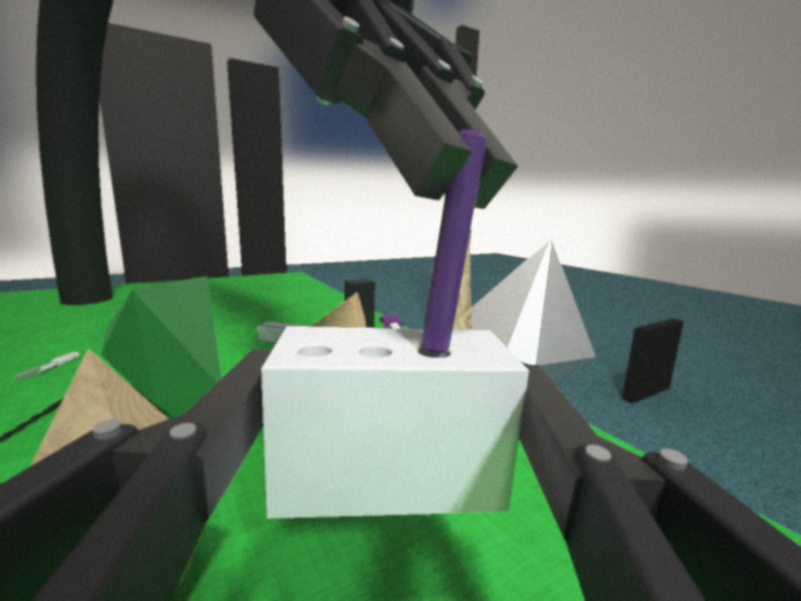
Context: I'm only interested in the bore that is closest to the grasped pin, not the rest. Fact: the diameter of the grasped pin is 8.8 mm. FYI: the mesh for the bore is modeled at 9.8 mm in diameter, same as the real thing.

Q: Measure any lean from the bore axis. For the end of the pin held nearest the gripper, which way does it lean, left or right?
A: right

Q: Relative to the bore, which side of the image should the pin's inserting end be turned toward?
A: Right

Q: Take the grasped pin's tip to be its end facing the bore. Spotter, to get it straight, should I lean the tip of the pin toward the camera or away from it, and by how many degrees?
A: Away from the camera, 3°

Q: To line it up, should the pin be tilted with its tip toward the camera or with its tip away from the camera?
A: Tilt it 3° with its tip away from the camera.

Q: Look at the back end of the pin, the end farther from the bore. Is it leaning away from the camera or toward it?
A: Away
